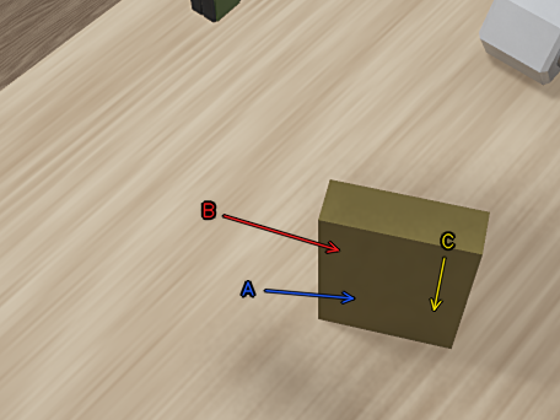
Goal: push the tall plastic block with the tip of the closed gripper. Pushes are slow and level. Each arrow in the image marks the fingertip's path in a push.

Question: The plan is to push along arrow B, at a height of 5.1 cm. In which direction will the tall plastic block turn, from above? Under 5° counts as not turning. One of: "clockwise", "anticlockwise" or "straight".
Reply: straight
